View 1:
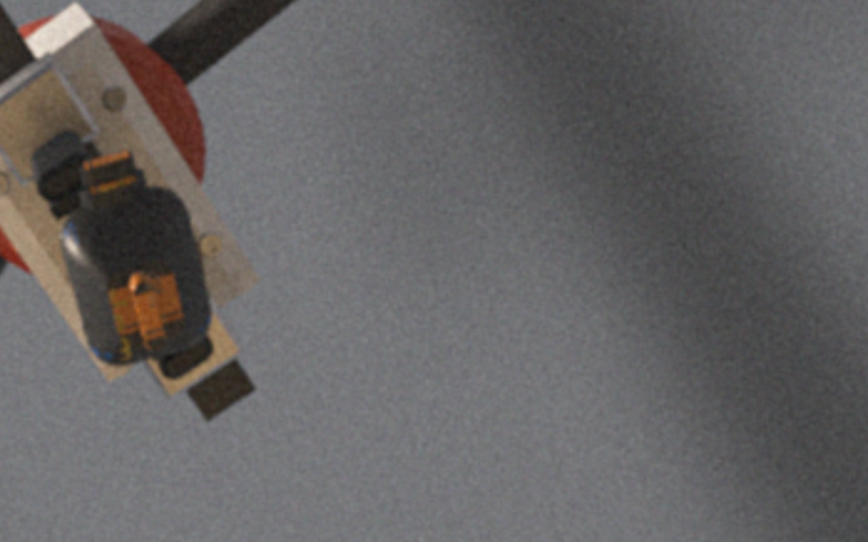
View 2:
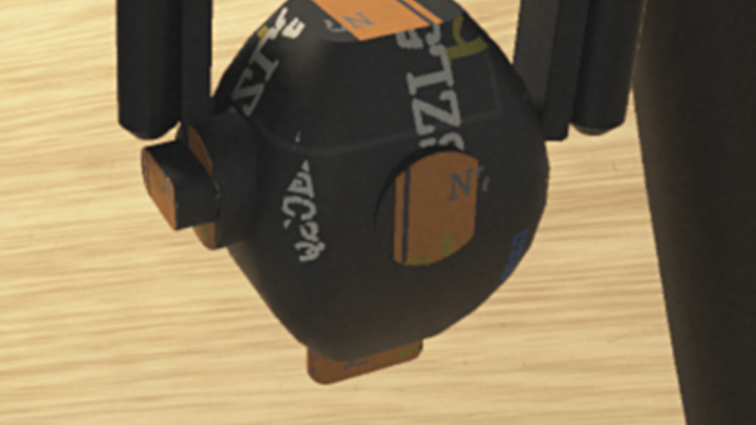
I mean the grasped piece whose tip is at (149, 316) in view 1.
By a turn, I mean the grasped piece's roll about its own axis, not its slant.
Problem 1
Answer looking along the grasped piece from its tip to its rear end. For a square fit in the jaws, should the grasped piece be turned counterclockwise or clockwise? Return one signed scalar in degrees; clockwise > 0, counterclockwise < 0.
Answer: -19

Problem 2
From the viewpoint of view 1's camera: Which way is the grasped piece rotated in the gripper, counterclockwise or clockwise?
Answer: clockwise

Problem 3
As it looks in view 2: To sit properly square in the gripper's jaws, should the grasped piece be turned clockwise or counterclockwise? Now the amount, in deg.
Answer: clockwise, 19°

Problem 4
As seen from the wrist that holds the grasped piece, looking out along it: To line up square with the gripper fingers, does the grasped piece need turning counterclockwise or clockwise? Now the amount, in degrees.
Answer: clockwise, 19°
